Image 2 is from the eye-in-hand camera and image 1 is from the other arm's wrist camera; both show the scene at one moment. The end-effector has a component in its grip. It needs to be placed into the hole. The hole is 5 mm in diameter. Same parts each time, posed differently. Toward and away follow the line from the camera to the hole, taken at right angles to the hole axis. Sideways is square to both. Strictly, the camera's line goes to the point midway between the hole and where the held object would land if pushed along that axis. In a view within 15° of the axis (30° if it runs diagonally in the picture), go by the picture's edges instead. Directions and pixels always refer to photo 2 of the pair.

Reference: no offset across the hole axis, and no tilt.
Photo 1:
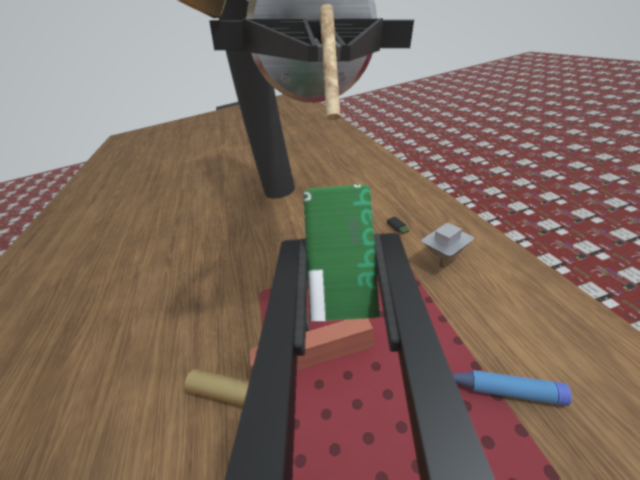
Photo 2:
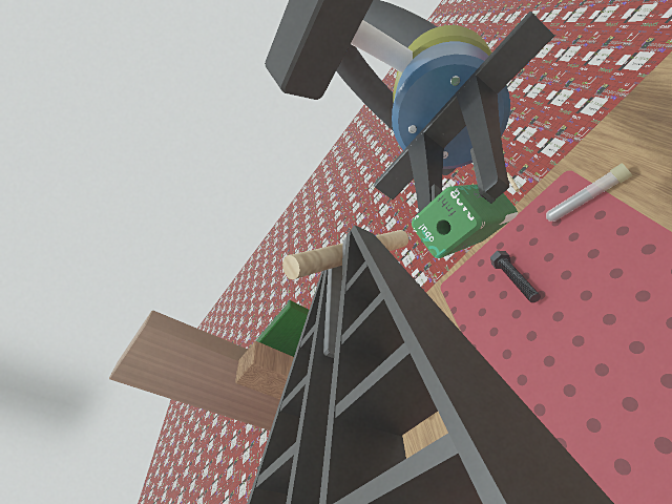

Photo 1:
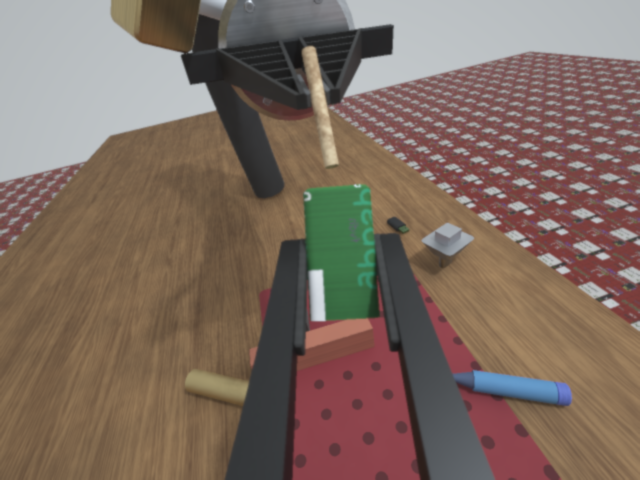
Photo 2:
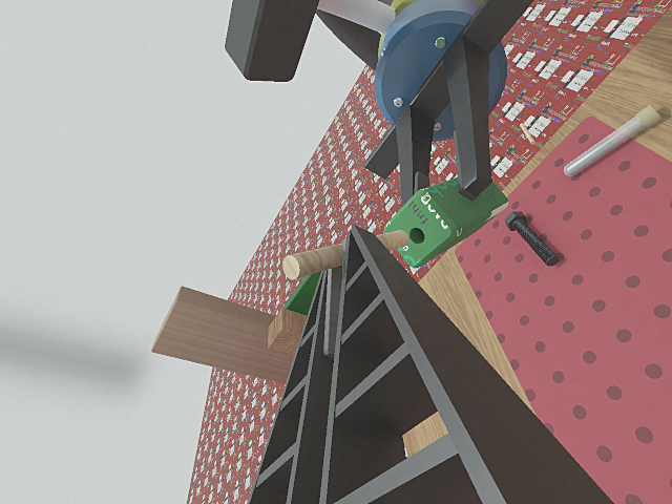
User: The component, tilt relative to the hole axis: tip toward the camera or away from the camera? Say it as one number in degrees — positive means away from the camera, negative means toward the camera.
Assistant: 6

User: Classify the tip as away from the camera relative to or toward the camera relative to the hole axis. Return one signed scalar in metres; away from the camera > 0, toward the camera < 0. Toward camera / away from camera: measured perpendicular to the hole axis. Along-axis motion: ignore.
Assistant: -0.0013

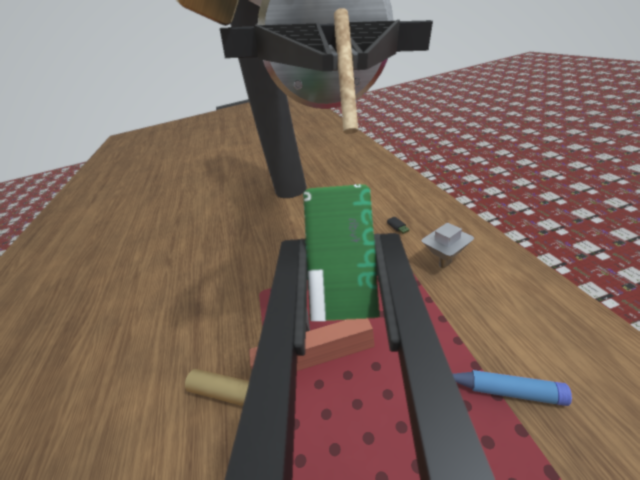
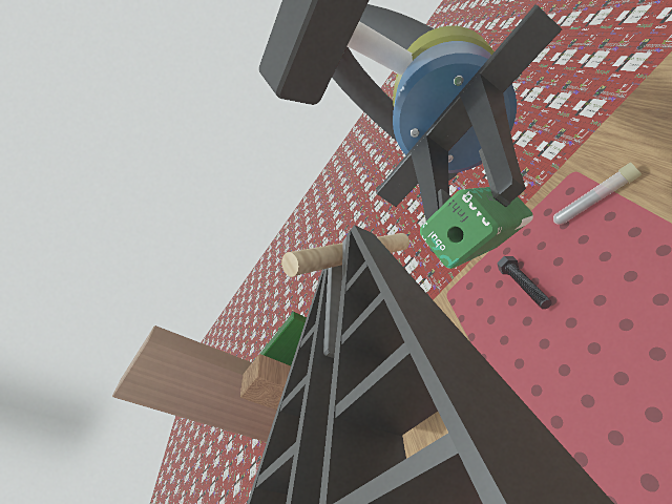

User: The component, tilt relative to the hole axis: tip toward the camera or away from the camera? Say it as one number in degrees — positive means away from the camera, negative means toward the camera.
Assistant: 0

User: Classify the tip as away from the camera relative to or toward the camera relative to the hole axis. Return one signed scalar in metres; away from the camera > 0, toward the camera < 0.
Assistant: 0.0069

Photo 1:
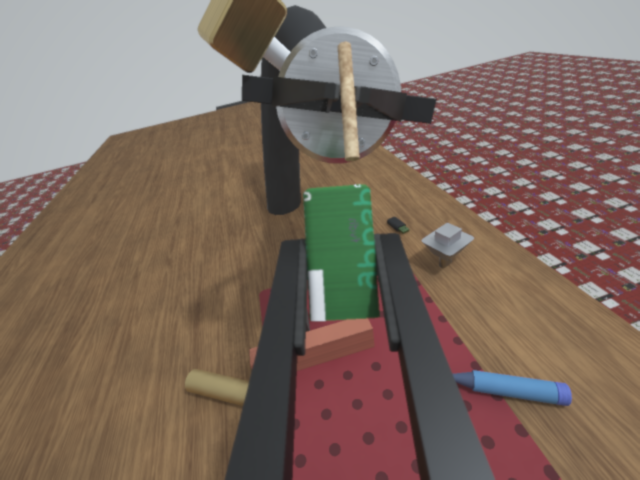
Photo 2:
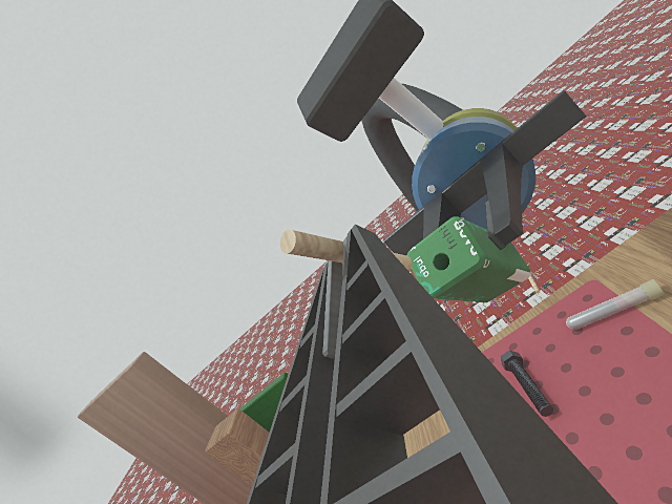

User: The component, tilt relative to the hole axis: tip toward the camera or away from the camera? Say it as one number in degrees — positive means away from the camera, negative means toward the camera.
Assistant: 0

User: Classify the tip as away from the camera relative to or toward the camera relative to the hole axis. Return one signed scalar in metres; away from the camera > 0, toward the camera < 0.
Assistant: 0.0047
